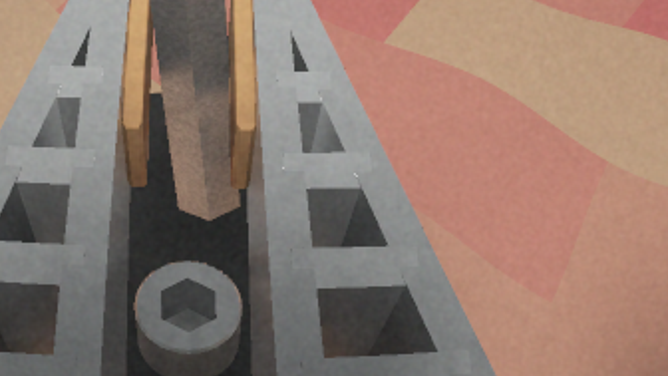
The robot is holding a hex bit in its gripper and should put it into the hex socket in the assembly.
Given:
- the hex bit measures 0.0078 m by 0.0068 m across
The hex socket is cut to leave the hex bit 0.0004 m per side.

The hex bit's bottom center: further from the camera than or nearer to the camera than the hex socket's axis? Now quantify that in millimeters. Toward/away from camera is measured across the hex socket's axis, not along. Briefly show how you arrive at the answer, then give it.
Bottom at (209, 197), hex socket at (188, 304)
Gap along the axis ≈ 28.1 mm
Pushed straight in, it lands at (206, 312)
Its miss has a component of 7.3 px nearer to the camera
Scale that way ≈ 6.32 px/mm
Offset = 7.3 / 6.32 = 1.2 mm
=> nearer, 1.2 mm

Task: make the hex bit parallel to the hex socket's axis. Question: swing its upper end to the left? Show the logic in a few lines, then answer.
Bottom at (209, 197)
20 mm back along its center line: (194, 61)
If it were straight, that would be at (213, 79)
The difference has a component of 19.0 px to the left
At about 10.26 px/mm, that's 19.0 / 10.26 = 1.9 mm
Its upper end leans asin(1.9 / 20) = 5° that way, so its bottom points to the right
=> no

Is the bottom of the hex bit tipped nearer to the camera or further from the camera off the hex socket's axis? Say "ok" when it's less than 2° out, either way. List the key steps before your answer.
If it were straight, the hex bit would be seen about 35° from end-on
It's seen about 42° from end-on
Its upper end leans 42 - 35 = 7° further from the camera, so its bottom points nearer to the camera
=> nearer

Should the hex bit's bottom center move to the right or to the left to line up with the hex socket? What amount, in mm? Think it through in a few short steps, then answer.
Bottom at (209, 197), hex socket at (188, 304)
Gap along the axis ≈ 28.1 mm
Pushed straight in, it lands at (206, 312)
Its miss has a component of 18.5 px to the right
Scale that way ≈ 7.34 px/mm
Offset = 18.5 / 7.34 = 2.5 mm
=> left, 2.5 mm
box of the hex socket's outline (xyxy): [160, 279, 216, 330]
